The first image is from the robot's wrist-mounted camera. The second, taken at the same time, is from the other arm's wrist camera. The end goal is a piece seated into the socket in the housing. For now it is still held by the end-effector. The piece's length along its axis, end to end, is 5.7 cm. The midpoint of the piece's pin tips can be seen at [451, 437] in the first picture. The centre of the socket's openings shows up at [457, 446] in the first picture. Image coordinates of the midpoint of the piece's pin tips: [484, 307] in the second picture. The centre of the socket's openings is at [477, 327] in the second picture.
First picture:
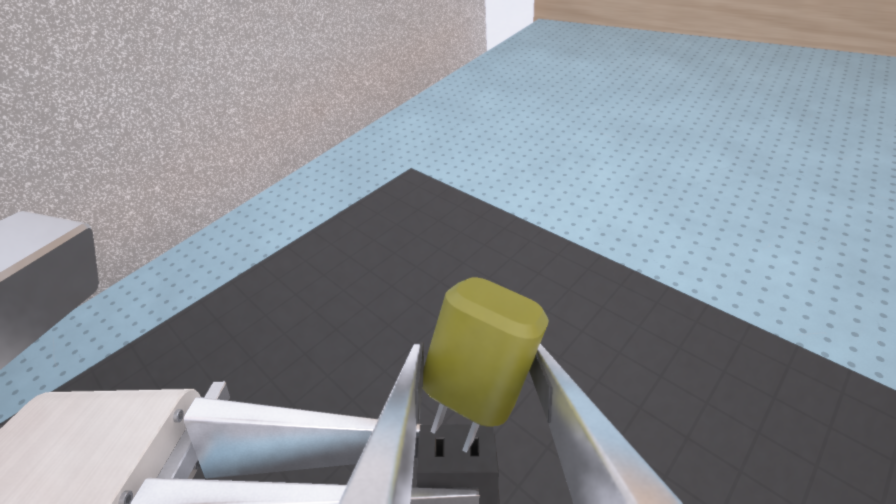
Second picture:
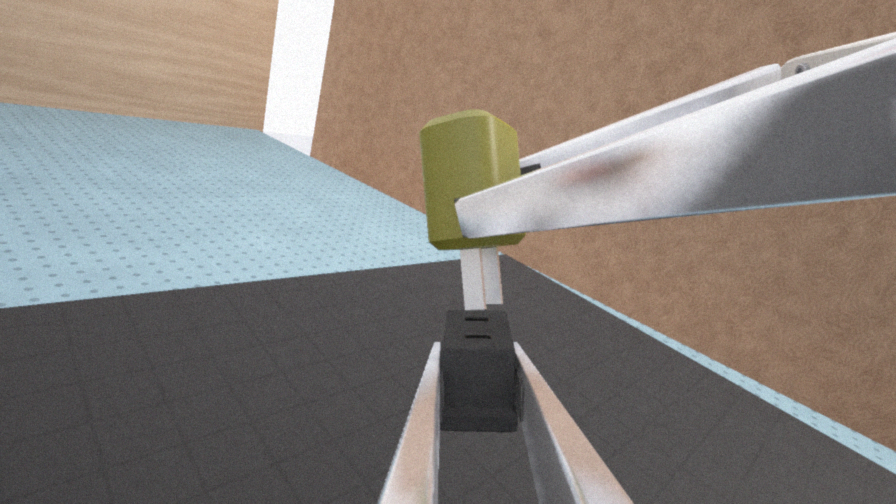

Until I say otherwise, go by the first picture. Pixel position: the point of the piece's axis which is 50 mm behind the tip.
[493, 317]
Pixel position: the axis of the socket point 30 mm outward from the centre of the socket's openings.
[456, 385]
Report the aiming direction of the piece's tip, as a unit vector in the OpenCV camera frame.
[-0.26, 0.90, 0.36]
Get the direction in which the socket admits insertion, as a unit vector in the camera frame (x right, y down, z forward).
[0.02, 0.89, 0.46]
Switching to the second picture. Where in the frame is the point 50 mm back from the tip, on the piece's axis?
[470, 146]
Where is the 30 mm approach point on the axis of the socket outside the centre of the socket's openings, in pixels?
[479, 234]
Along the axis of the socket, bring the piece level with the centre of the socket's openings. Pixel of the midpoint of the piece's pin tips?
[484, 329]
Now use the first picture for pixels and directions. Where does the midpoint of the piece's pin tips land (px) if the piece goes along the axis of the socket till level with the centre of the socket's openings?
[451, 451]
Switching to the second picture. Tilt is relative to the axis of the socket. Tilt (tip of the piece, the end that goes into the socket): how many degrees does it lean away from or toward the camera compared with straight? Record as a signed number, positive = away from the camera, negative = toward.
-16°
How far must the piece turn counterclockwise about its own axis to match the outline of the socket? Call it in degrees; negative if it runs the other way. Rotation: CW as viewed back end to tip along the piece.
26
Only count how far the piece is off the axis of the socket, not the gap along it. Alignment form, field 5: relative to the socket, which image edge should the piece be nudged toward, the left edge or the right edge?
Left edge
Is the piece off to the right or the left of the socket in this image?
The right
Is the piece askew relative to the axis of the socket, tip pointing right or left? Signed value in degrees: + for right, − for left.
6
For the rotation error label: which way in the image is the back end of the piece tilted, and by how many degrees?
Left, 6°
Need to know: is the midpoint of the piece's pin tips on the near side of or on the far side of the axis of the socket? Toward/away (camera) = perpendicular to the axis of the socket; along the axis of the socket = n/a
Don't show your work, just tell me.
Near side
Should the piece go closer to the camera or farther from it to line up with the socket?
Farther
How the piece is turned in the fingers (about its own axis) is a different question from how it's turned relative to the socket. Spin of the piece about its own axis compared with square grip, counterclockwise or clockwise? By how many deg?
Clockwise, 26°
